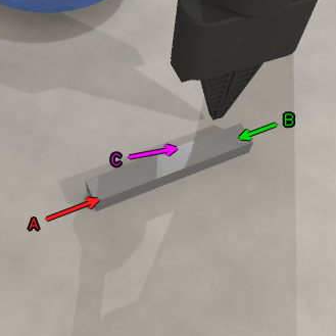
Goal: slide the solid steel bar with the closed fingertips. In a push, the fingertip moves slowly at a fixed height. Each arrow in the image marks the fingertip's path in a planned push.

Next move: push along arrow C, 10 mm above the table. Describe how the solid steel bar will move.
It slides along with almost no turn.
